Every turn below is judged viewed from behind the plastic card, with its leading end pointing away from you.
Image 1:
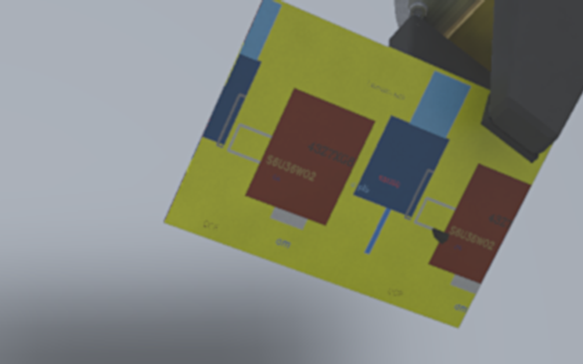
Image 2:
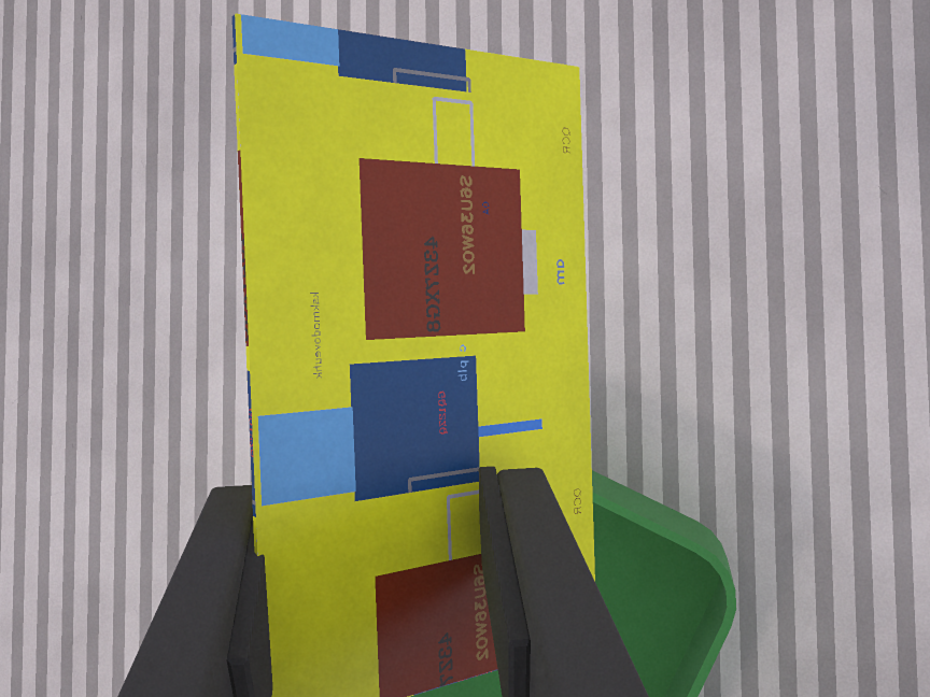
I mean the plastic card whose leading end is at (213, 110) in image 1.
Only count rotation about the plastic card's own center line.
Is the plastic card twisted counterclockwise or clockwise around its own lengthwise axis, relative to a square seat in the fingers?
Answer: clockwise
